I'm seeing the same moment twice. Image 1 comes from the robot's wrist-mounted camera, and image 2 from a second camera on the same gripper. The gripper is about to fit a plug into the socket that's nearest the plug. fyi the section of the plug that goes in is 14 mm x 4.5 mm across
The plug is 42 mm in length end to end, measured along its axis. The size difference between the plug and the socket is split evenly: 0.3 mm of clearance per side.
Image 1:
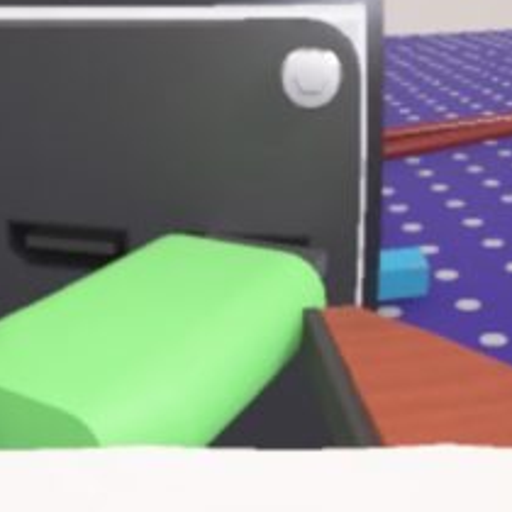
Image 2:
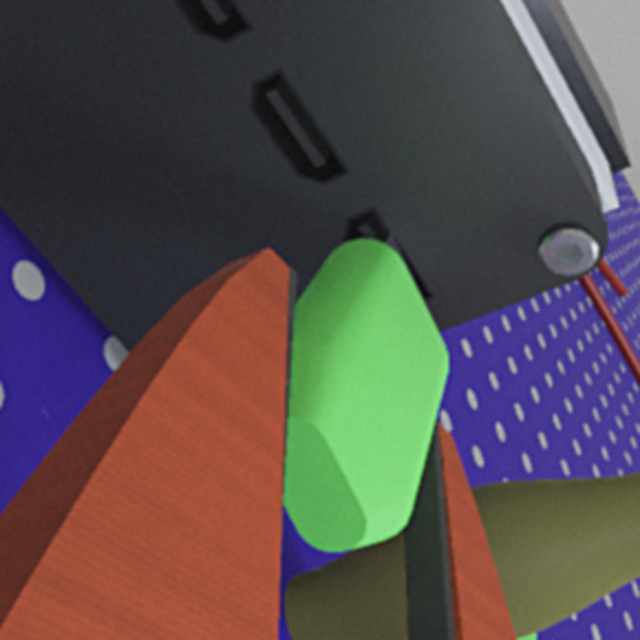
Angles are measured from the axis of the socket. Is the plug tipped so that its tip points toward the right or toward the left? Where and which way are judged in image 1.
Its tip points toward the right.

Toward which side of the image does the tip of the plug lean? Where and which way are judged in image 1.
Right

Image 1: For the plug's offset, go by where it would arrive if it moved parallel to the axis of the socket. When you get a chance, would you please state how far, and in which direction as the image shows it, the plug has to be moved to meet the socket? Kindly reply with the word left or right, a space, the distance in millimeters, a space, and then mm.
left 2.7 mm

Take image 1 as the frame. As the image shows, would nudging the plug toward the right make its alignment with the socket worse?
Yes

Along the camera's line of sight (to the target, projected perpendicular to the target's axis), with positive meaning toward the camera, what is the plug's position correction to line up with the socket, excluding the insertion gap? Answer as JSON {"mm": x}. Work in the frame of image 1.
{"mm": -1.6}
